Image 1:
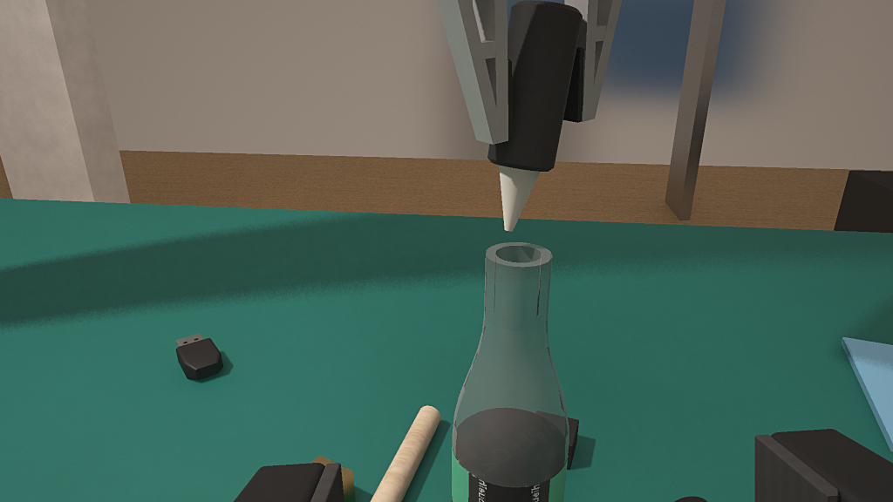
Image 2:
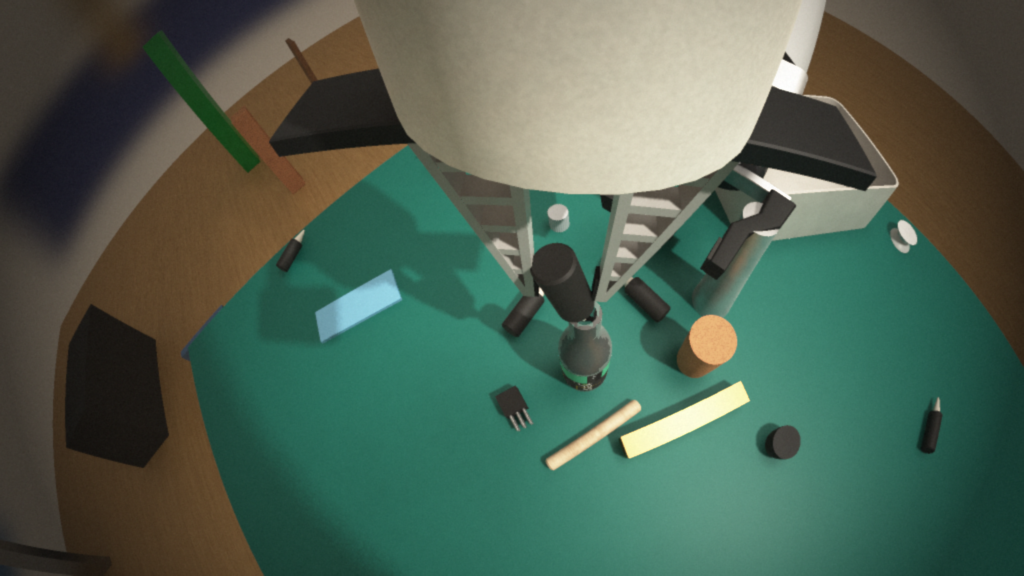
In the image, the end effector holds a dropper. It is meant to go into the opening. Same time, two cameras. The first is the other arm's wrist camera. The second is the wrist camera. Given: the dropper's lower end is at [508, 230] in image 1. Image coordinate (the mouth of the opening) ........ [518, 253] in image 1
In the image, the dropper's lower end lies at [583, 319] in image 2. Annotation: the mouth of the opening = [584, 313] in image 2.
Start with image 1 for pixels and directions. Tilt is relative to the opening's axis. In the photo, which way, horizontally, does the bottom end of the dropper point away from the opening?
Left
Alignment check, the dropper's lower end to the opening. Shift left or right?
Right
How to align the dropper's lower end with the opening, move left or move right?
Right
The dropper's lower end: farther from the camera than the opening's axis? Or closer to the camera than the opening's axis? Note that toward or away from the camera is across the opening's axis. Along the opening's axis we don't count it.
Farther
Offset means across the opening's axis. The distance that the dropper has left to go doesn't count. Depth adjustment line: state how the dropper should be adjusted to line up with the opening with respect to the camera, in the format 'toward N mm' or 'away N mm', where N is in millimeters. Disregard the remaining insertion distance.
toward 3.7 mm
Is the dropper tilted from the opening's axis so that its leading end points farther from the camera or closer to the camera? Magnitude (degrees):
8° closer
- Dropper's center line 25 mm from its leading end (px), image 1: [526, 126]
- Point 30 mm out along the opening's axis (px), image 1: [524, 128]
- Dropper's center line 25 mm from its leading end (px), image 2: [570, 295]
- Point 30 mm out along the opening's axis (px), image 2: [584, 283]
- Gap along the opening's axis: 4.6 mm
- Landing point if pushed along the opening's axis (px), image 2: [583, 322]
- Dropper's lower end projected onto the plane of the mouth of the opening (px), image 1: [508, 247]
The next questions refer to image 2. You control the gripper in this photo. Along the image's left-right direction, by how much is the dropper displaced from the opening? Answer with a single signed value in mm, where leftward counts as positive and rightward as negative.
+0.8 mm
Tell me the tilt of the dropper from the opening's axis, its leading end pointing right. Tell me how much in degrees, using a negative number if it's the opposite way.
11
